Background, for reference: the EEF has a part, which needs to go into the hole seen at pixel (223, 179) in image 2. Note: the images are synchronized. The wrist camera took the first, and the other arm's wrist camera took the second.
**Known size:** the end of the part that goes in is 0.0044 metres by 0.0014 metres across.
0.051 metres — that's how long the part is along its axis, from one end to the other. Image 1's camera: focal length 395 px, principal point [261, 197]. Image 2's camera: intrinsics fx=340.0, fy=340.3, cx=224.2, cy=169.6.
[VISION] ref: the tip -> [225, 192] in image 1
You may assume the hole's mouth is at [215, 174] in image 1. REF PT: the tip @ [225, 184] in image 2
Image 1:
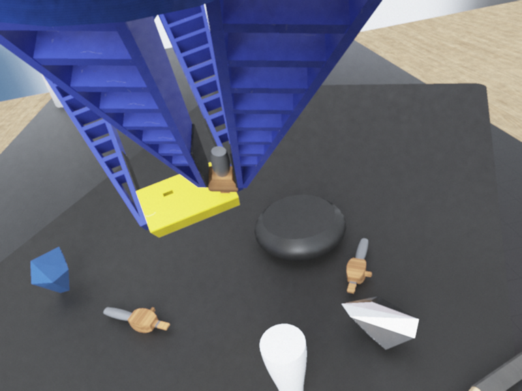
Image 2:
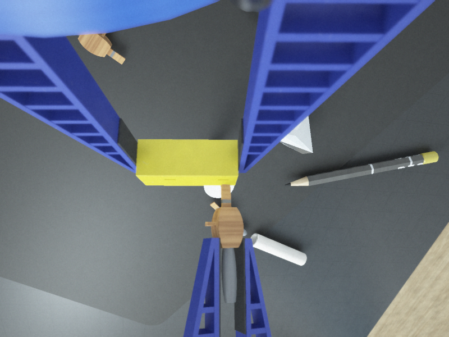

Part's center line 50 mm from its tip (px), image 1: [218, 152]
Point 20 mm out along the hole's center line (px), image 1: [210, 160]
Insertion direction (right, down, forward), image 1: [-0.01, 0.24, 0.97]
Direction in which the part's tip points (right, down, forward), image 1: [-0.04, 0.25, 0.97]
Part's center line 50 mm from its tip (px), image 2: [230, 299]
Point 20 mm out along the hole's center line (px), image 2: [223, 226]
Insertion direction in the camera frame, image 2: [0.00, -0.97, 0.23]
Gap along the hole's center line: 0 mm
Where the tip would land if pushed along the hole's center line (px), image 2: [225, 184]
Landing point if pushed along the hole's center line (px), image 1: [225, 192]
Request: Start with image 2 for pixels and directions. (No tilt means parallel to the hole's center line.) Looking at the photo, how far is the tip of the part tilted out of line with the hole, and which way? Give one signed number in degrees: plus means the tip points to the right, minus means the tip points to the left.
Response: -2°
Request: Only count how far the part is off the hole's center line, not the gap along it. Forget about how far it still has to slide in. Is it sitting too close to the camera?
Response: No
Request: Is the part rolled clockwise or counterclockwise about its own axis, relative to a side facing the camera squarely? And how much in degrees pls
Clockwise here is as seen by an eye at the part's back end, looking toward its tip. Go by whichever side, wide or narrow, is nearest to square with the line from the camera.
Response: Can't tell exactly from this view: somewhere between 48° clockwise and 1° counterclockwise. A closer look or another angle would help.
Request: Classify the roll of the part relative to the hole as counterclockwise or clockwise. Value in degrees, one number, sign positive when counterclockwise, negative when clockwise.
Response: -23
